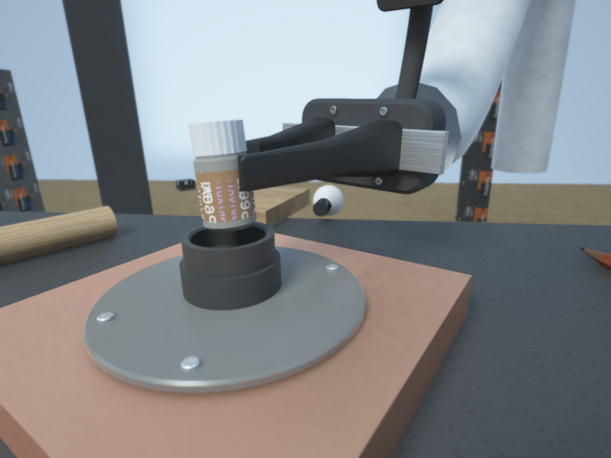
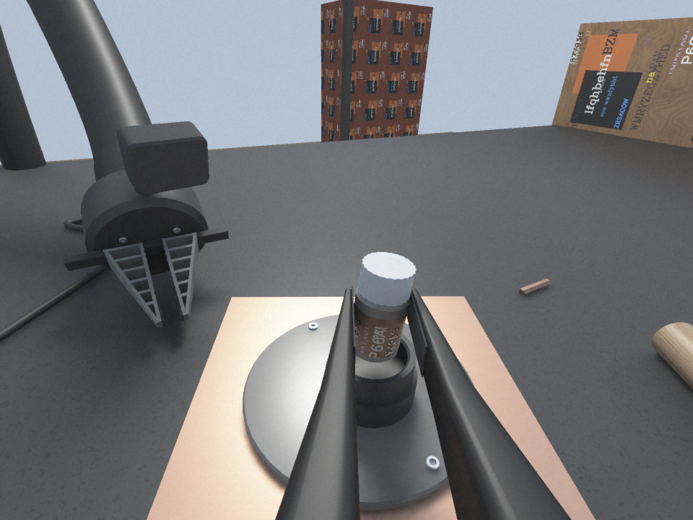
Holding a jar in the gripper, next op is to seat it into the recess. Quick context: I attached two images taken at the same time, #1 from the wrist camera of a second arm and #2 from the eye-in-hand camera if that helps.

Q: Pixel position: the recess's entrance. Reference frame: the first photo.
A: (228, 233)
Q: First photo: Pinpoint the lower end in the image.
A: (231, 226)
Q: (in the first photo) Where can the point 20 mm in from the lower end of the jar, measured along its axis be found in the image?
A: (224, 178)
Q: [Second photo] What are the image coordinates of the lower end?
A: (372, 347)
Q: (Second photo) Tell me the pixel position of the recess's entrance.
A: (372, 350)
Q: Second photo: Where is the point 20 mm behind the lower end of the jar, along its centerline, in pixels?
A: (379, 310)
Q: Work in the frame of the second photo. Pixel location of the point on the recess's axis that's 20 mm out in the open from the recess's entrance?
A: (376, 314)
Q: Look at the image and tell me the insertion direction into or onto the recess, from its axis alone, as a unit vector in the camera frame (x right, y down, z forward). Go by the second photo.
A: [-0.03, 0.88, 0.48]
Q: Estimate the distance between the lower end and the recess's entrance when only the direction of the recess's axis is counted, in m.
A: 0.0031
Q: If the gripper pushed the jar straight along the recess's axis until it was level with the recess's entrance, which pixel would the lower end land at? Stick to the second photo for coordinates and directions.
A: (371, 352)
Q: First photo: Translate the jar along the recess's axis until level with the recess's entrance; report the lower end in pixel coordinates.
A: (231, 233)
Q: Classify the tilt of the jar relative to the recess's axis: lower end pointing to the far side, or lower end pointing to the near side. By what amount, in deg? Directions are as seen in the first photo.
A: 3.9 degrees to the near side
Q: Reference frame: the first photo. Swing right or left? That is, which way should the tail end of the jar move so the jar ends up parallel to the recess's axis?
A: Right
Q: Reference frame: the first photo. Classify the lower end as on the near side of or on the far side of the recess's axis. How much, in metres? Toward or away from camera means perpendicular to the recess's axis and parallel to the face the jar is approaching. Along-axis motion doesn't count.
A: 0.0004 m to the far side
